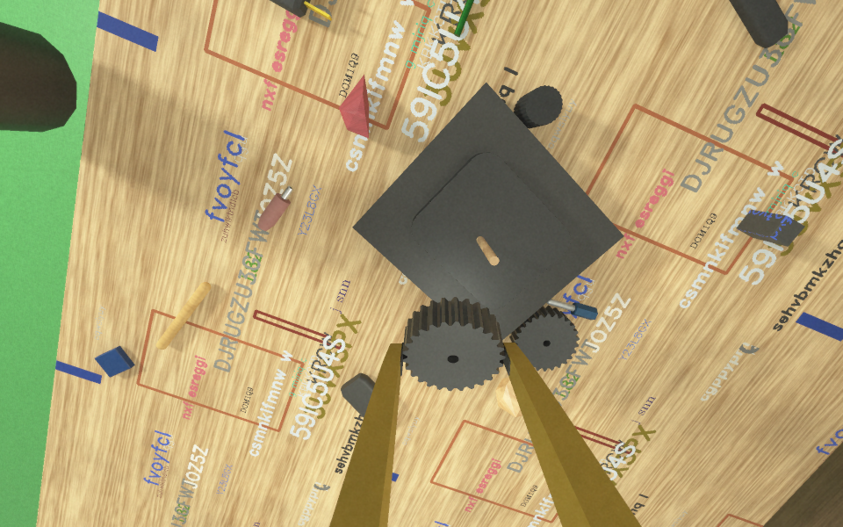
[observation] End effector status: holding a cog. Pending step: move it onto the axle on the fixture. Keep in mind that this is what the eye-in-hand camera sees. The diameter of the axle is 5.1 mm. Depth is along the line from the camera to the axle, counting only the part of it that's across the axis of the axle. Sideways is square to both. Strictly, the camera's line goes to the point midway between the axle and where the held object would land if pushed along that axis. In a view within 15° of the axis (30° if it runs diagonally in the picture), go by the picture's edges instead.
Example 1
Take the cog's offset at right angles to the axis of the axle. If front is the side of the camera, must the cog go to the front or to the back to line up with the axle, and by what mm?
To the front, 27.1 mm.

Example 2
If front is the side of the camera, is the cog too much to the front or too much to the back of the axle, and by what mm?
Too much to the back, 27.1 mm.

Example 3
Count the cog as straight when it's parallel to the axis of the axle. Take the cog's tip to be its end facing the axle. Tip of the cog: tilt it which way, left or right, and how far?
8° to the left

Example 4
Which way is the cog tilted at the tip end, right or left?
Right

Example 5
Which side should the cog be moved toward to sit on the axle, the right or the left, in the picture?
right

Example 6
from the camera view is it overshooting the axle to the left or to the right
to the left

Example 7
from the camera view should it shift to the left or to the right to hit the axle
to the right

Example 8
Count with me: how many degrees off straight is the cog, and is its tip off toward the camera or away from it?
16 degrees, toward the camera.
